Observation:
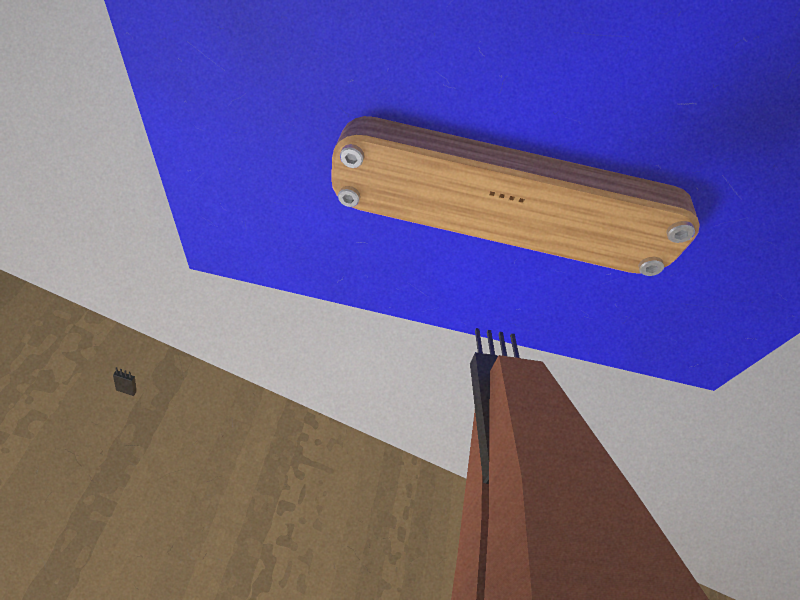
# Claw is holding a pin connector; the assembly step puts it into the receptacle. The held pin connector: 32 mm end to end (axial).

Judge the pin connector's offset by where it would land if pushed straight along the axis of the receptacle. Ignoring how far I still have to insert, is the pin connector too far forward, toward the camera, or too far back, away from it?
It's too far back.
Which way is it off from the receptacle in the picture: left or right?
Left
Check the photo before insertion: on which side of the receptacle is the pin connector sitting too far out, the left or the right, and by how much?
The left, 0.9 mm
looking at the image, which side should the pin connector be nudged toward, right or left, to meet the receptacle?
right
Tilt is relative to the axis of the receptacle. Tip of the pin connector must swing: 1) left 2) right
2
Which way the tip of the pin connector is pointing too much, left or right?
It points too much to the left.
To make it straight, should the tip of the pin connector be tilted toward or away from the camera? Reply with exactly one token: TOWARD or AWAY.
TOWARD
